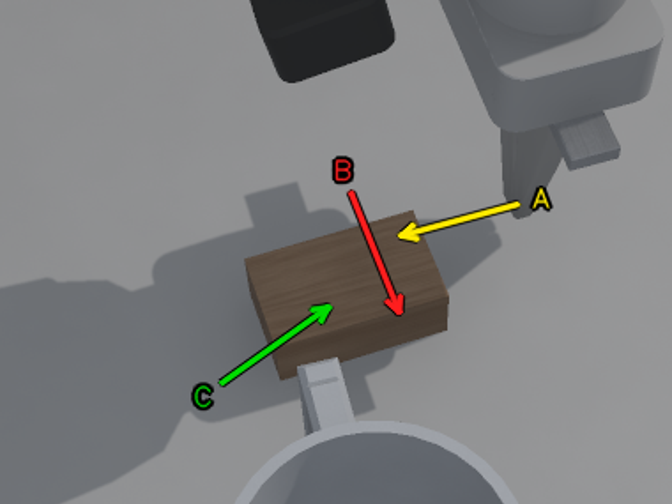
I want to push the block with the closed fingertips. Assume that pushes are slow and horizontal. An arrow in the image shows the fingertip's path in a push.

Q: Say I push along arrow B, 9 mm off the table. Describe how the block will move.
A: It slides, and turns clockwise by about 50° (seen from above).

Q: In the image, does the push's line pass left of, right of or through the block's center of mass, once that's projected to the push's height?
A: Right of it

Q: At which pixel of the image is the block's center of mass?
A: (346, 295)

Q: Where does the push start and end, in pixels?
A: From (351, 193) to (399, 312)
